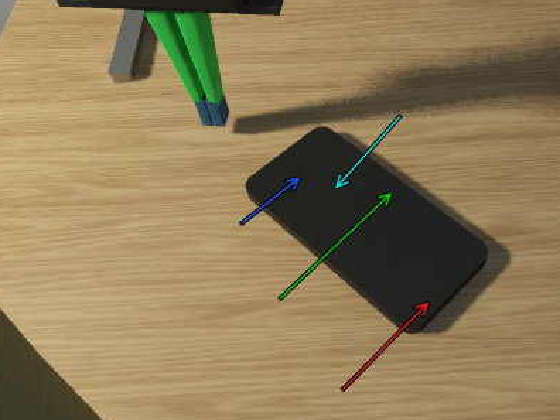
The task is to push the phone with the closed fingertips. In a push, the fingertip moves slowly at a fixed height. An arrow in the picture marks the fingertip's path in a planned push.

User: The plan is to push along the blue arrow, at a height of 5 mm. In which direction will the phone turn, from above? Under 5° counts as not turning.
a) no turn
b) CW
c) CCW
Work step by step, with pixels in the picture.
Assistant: The push goes from (241, 223) to (298, 178).
In the picture, it goes mostly right.
The center of mass is at (362, 219).
The push's line passes above the center of mass.
Pushing right, above the center of mass, turns it clockwise.
Answer: b
